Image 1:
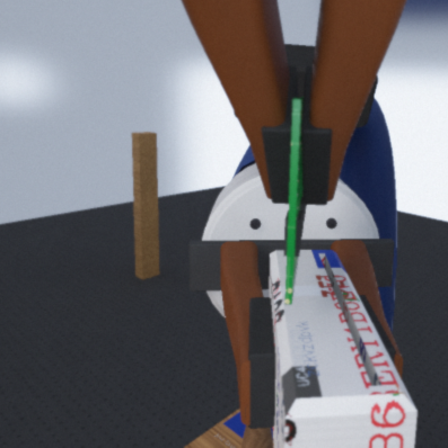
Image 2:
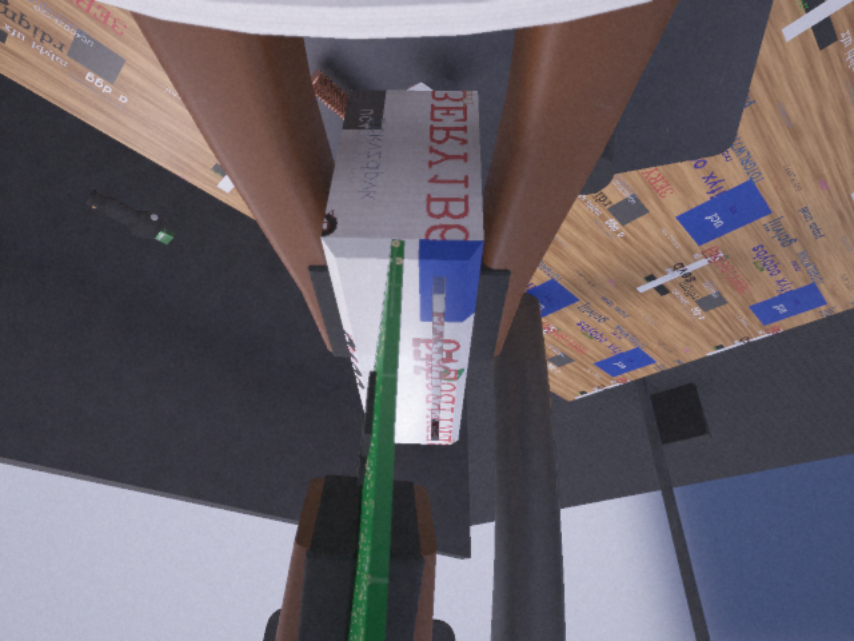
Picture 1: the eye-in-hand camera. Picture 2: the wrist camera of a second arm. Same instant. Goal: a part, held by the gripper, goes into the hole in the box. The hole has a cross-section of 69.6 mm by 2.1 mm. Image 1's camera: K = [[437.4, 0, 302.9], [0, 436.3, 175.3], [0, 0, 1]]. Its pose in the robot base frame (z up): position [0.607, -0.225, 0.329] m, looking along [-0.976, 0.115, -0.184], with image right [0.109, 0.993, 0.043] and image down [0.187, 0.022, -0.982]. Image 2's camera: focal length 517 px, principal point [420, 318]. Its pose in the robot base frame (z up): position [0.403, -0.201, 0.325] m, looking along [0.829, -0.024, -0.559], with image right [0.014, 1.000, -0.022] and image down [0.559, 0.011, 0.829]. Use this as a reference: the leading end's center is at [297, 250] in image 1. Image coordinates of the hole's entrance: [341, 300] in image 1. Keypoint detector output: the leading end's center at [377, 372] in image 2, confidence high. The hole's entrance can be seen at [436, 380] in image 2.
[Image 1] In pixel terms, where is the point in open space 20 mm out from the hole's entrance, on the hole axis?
[344, 229]
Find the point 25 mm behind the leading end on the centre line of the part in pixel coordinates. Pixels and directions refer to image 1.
[300, 168]
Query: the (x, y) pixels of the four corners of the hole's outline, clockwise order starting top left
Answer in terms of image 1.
[319, 254], [325, 254], [380, 382], [370, 382]
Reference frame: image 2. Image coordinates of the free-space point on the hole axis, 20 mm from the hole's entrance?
[434, 475]
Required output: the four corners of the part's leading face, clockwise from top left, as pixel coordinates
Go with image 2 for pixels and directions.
[390, 245], [403, 246], [370, 439], [363, 439]
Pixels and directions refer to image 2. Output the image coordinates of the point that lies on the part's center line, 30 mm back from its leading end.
[363, 560]
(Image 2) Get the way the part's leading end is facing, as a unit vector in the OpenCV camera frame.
[0.02, -0.83, 0.55]
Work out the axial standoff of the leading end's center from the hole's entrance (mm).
8 mm
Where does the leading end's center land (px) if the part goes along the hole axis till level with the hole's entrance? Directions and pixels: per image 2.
[381, 334]
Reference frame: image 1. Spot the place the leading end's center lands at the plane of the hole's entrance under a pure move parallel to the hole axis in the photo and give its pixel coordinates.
[296, 274]
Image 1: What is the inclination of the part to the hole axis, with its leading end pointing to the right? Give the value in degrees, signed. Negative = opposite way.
-1.1
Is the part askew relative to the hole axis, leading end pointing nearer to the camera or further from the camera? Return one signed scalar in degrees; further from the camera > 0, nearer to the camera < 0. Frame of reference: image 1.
0.3
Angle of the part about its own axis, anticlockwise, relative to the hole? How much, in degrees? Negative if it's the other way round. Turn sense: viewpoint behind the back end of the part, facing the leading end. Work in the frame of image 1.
-8.8
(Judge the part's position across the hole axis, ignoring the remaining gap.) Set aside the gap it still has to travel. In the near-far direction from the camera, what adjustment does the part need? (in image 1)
Move it nearer the camera.
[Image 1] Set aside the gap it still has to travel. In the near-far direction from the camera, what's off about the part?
It's too far from the camera.
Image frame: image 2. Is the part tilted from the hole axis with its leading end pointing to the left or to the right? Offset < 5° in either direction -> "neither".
neither
